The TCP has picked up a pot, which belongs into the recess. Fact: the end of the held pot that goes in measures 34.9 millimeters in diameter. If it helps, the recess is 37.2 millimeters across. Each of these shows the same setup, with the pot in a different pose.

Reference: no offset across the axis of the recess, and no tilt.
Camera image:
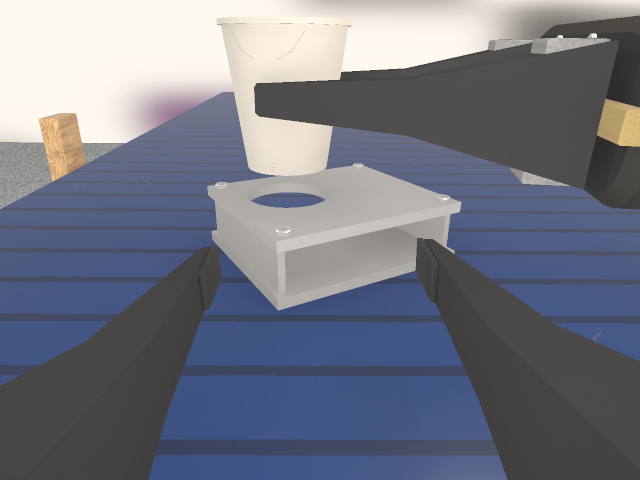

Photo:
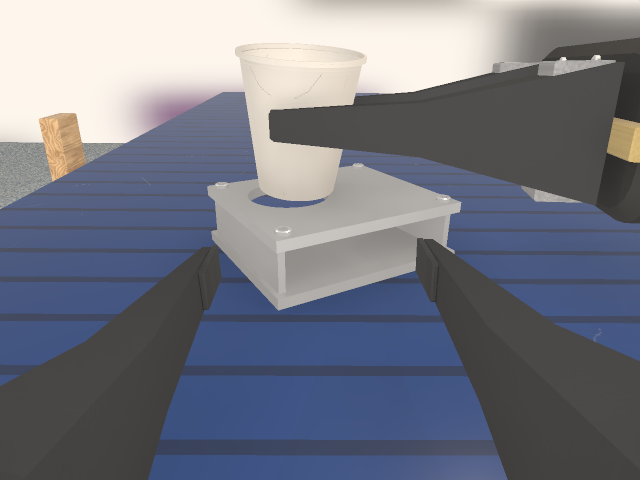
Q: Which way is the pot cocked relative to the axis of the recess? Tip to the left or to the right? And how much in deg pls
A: 2° left
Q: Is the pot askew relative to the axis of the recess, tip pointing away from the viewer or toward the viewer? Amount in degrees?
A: 6° away
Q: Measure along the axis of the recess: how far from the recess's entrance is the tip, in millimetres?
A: 2 mm

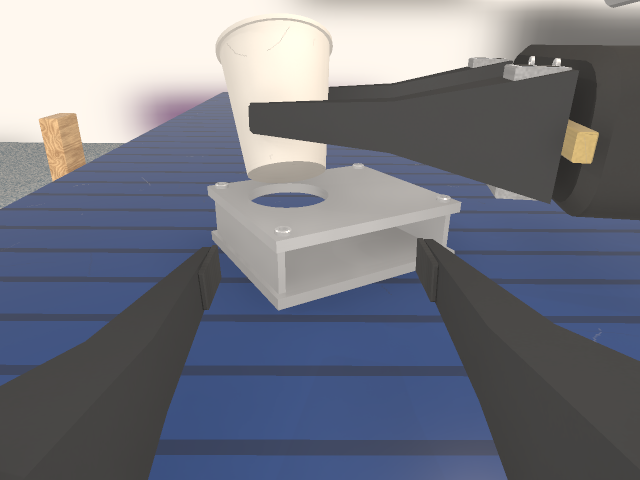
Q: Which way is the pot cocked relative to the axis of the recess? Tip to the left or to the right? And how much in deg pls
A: 4° right
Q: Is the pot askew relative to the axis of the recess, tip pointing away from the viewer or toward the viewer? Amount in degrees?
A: 30° toward
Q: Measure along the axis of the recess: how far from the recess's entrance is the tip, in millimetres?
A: 11 mm

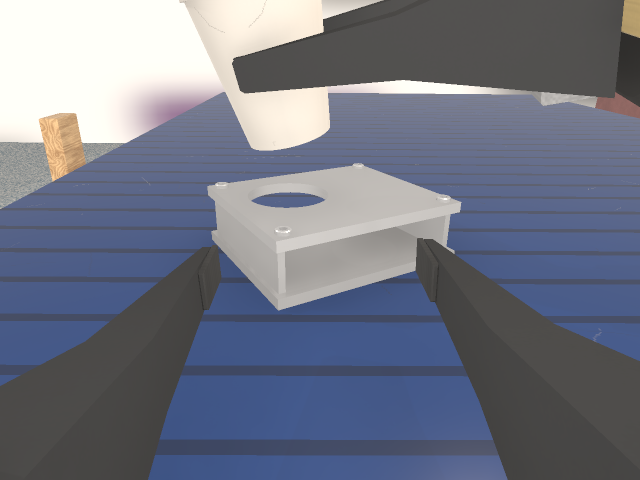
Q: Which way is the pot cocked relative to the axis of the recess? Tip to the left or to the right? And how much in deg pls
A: 13° right
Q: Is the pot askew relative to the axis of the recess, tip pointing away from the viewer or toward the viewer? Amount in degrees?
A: 6° away
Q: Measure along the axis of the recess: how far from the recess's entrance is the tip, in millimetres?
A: 28 mm
